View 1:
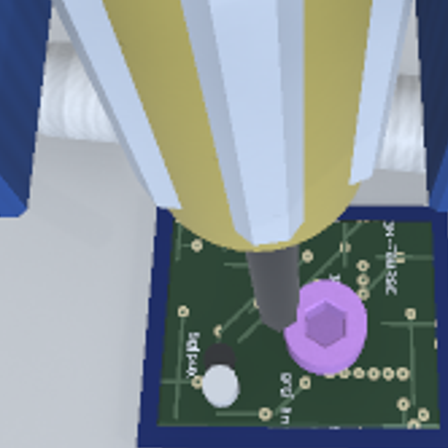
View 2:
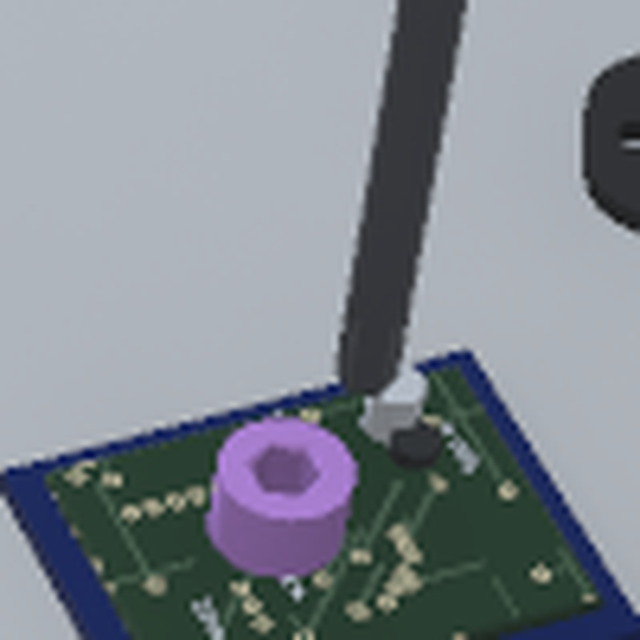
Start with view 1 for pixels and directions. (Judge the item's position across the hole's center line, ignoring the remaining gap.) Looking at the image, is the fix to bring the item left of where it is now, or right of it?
The fix is to bring it right.
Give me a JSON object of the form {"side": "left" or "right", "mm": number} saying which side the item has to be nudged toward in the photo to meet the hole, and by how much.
{"side": "right", "mm": 7.6}
